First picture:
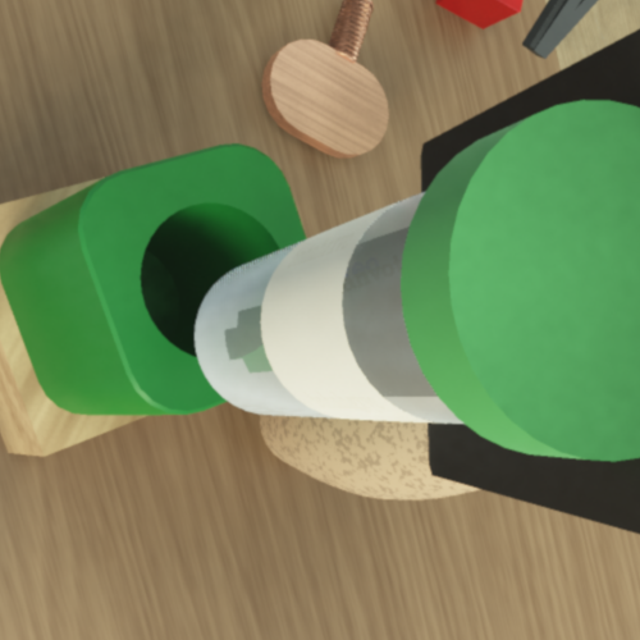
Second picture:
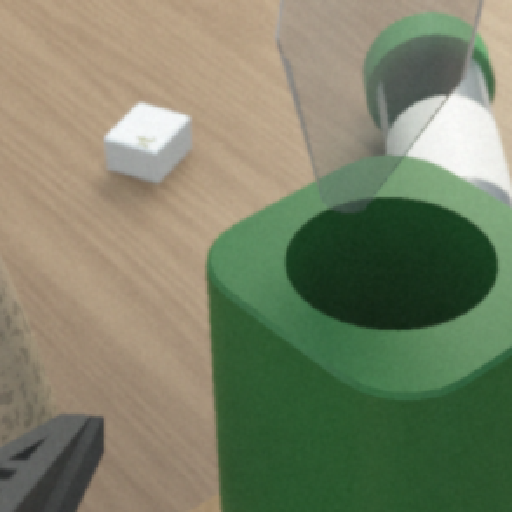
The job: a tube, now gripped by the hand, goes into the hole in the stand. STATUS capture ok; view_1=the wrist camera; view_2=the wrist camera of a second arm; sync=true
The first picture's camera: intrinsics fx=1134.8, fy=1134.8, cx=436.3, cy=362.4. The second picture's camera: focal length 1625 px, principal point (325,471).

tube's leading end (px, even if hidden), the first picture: (235,343)
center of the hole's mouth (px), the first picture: (217,281)
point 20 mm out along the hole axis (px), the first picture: (261,271)
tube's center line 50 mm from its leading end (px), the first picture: (317,329)
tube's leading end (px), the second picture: (343,200)
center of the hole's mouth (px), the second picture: (391,260)
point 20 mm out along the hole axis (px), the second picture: (396,146)
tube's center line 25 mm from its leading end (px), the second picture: (372,49)
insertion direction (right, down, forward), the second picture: [0.00, 0.70, 0.71]
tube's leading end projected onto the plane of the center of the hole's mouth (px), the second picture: (343,217)
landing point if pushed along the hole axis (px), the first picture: (229,344)
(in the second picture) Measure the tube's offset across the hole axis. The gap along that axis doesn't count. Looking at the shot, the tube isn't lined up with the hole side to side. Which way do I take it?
Right
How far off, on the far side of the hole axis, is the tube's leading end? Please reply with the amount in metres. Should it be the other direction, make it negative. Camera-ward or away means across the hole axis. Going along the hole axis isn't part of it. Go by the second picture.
+0.0104
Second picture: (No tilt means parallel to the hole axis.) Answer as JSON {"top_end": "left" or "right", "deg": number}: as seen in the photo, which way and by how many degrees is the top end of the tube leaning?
{"top_end": "right", "deg": 8.5}
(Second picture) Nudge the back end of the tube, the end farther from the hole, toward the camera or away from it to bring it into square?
Toward the camera
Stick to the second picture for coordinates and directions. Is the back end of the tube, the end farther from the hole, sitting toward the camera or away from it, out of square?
Away from it
